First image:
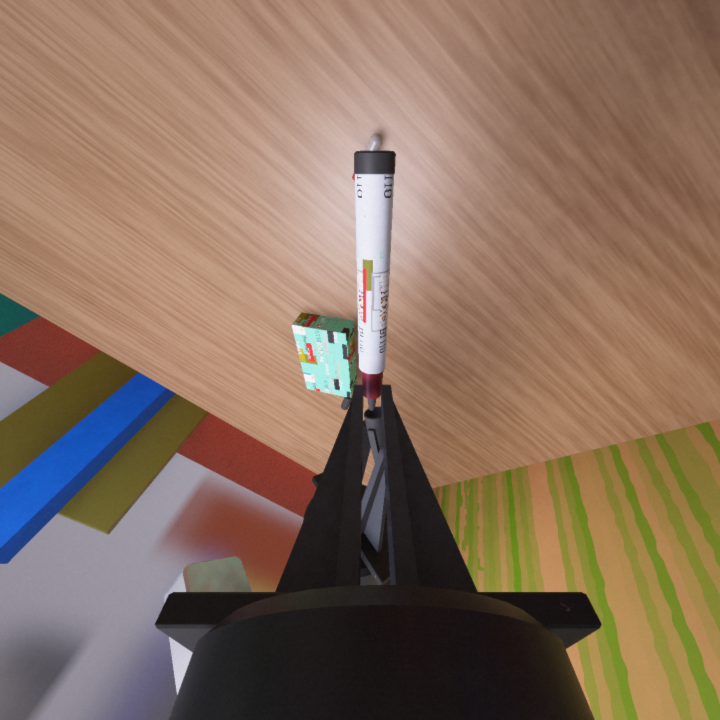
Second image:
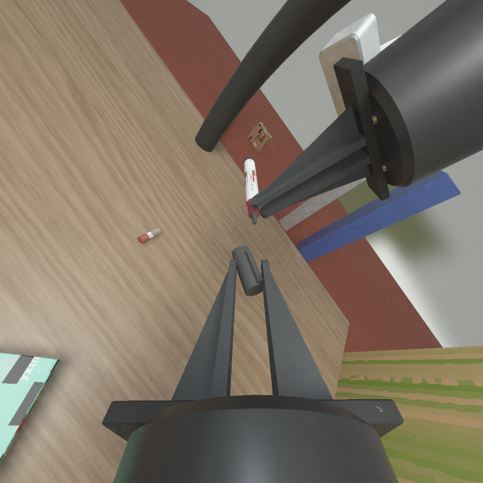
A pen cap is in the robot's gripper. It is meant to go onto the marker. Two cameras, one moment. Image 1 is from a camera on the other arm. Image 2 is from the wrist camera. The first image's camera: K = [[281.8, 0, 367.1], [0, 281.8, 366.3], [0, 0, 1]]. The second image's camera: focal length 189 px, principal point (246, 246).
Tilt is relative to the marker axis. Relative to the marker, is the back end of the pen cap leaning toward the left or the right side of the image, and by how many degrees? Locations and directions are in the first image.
Toward the right side, 11 degrees
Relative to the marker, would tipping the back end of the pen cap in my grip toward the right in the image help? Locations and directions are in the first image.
No
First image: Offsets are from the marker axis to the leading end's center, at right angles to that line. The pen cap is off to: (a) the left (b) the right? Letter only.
b
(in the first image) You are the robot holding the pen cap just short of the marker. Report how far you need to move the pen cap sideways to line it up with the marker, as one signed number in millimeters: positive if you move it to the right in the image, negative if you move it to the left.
-1.7 mm
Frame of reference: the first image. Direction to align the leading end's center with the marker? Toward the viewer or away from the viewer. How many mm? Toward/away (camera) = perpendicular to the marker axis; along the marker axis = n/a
16.5 mm toward
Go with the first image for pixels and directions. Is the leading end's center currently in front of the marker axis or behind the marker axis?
behind
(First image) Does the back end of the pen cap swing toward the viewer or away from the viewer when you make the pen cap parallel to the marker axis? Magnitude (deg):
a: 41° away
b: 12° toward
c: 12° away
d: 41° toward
c
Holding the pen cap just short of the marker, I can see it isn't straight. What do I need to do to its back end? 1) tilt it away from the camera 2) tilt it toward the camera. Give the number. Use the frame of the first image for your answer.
1
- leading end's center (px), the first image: (374, 412)
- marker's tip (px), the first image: (371, 408)
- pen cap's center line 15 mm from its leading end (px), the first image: (378, 432)
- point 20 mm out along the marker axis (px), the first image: (371, 434)
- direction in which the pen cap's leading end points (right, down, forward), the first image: [-0.18, -0.90, -0.39]
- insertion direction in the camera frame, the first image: [0.00, -0.81, -0.58]
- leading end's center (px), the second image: (240, 251)
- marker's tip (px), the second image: (254, 223)
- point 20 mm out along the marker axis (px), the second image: (256, 241)
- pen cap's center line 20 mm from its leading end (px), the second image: (248, 272)
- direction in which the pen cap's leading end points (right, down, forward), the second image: [-0.30, -0.72, 0.62]
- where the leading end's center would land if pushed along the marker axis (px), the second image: (240, 233)
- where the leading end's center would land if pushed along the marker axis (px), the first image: (375, 388)
